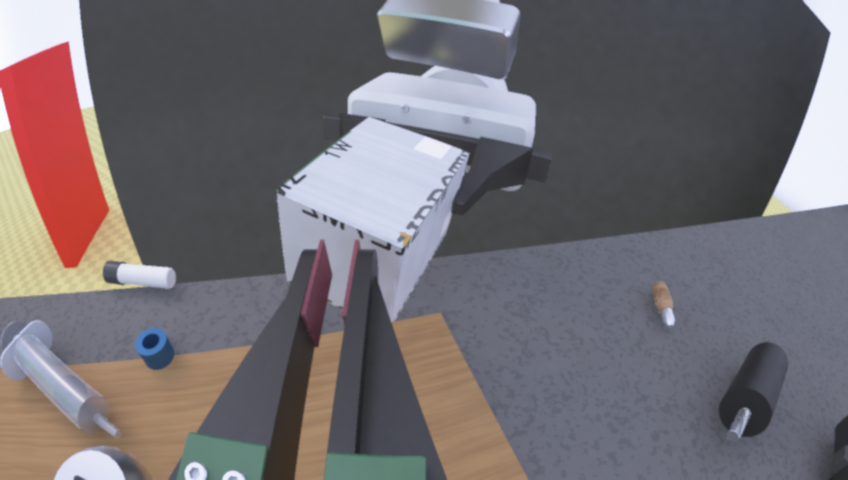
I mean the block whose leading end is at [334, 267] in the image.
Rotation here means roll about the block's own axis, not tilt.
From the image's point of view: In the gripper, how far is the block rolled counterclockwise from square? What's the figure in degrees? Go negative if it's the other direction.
-7

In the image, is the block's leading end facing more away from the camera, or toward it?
toward

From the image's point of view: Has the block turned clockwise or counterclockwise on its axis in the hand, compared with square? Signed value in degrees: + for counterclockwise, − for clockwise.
-7
